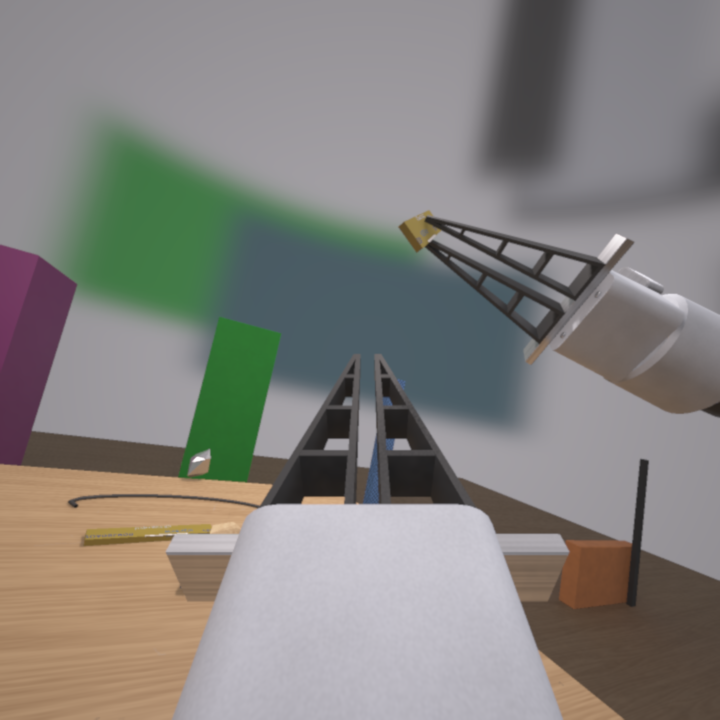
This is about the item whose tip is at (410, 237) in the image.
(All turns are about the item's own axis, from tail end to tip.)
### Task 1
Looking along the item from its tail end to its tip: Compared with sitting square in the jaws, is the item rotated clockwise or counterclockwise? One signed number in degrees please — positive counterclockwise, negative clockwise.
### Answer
26

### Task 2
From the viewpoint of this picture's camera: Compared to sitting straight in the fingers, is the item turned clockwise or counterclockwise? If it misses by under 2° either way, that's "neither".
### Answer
Clockwise
